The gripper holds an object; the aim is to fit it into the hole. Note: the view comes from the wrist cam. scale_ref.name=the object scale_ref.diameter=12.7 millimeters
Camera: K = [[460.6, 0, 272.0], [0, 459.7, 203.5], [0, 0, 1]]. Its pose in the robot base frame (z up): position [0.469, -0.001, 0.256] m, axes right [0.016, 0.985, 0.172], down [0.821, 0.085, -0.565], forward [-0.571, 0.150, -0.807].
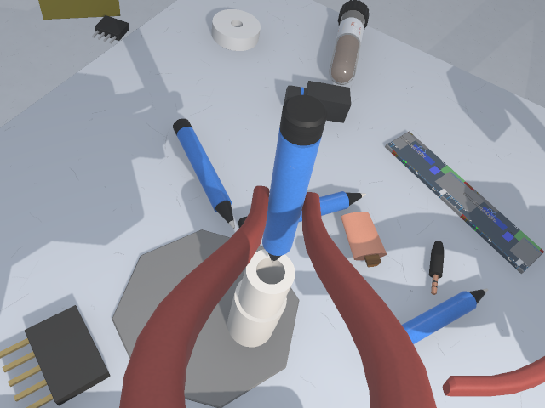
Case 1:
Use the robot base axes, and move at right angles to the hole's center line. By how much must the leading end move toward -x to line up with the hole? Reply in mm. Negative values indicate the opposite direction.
-2.7
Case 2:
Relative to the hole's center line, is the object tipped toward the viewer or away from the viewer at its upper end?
toward
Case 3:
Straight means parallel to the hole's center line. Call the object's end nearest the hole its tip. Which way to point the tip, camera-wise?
Toward the camera.
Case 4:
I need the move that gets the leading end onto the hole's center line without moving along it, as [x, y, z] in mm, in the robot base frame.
[2.7, -0.5, 0.0]
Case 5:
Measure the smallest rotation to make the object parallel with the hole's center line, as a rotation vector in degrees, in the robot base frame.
[-5, -1, 0]
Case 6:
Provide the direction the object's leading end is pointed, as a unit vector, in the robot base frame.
[-0.02, 0.08, -1.00]
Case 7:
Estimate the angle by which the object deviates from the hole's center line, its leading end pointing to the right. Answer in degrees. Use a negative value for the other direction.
+4
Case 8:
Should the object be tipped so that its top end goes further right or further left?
right
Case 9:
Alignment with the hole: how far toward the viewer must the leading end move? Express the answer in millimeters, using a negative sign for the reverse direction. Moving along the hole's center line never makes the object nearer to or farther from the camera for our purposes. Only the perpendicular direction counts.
+2.7
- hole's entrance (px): (270,270)
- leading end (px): (273,261)
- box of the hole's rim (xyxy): [256, 257, 285, 284]
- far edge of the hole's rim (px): (275,258)
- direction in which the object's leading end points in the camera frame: [-0.09, 0.55, 0.83]
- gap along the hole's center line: 4.1 mm
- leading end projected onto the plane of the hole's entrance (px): (271,265)
